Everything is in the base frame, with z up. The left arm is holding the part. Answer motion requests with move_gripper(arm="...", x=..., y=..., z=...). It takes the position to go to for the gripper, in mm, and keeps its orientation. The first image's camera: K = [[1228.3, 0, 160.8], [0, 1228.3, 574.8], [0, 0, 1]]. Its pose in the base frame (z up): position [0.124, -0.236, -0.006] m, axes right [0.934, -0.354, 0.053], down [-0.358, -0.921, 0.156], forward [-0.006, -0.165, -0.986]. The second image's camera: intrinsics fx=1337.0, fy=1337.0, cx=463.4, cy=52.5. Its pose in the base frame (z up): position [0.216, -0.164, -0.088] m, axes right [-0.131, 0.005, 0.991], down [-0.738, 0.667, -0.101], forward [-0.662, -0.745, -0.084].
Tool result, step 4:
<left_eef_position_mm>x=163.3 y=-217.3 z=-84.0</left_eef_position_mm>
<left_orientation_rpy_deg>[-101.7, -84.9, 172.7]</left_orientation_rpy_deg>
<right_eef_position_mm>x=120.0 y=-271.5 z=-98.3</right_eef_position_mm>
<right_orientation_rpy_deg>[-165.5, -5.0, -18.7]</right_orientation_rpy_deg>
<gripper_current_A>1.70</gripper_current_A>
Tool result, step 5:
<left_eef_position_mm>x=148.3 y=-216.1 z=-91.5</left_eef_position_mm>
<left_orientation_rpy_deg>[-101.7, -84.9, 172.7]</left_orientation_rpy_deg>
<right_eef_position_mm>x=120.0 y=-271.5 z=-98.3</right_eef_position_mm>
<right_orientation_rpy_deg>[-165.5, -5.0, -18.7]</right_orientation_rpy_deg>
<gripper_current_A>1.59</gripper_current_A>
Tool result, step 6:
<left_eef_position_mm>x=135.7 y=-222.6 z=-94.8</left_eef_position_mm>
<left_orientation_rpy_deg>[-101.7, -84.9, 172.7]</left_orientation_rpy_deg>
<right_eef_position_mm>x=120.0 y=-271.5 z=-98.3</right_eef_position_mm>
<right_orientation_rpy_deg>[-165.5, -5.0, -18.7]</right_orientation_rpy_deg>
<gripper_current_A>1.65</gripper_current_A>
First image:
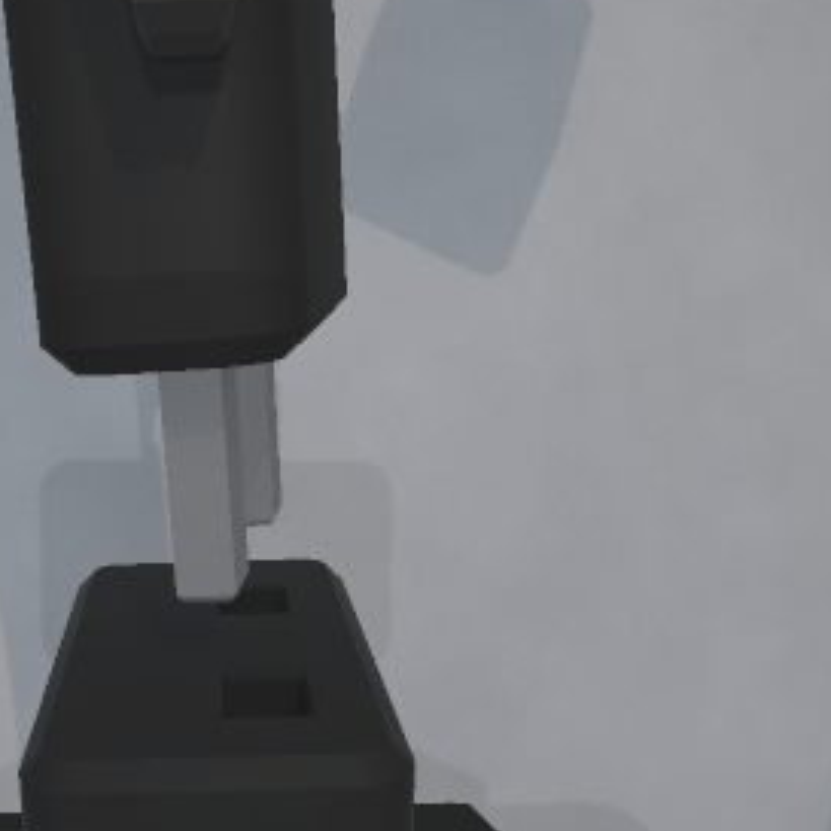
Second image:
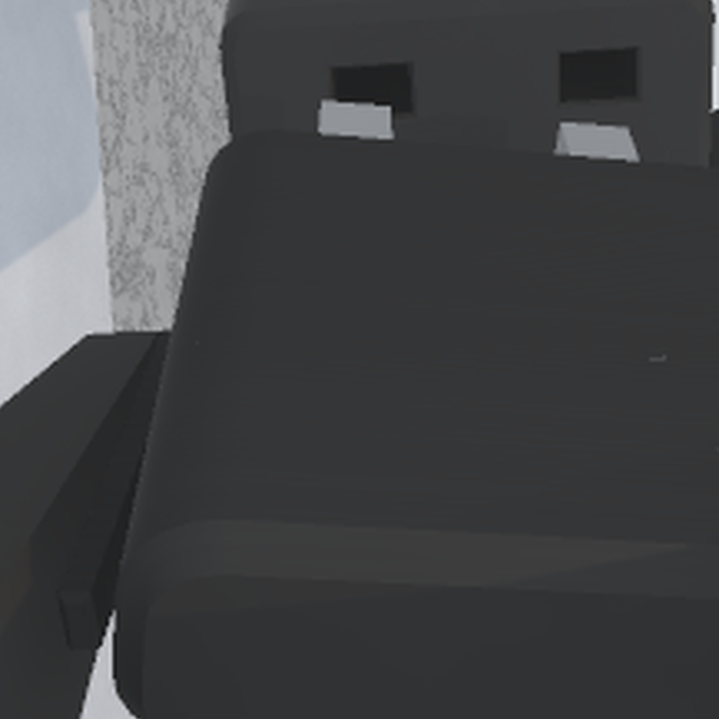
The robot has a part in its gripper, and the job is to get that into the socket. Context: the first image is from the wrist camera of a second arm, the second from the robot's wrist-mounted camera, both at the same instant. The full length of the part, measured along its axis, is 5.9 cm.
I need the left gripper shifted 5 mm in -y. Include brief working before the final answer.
Now at x=135.7 y=-222.6 z=-94.8
Move by x=0.0 y=-5.0 z=0.0
x: 135.7 + 0.0 = 135.7
y: -222.6 - 5.0 = -227.6
z: -94.8 + 0.0 = -94.8
Final answer: move_gripper(arm="left", x=135.7, y=-227.6, z=-94.8)
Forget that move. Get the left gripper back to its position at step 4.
move_gripper(arm="left", x=163.3, y=-217.3, z=-84.0)
